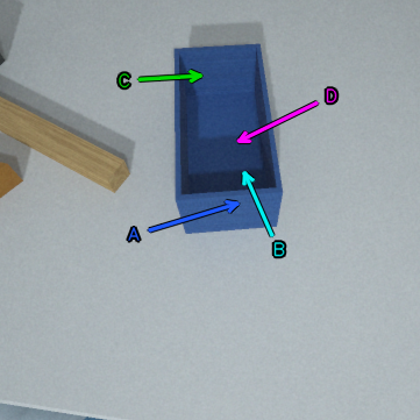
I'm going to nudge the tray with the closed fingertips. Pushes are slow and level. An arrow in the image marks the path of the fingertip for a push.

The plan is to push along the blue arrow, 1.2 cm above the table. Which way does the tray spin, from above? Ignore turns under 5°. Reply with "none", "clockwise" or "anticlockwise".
anticlockwise

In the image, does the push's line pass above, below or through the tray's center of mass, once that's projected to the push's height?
Below it

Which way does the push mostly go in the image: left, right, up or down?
right
